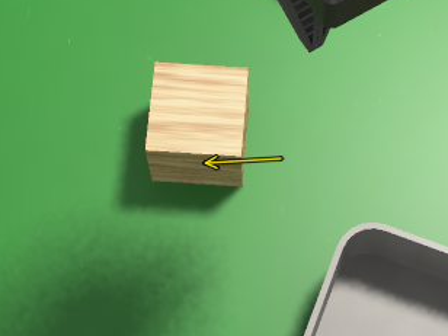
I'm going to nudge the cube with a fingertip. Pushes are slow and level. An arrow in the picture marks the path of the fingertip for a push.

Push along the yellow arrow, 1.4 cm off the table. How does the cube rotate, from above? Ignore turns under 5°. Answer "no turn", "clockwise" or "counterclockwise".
clockwise
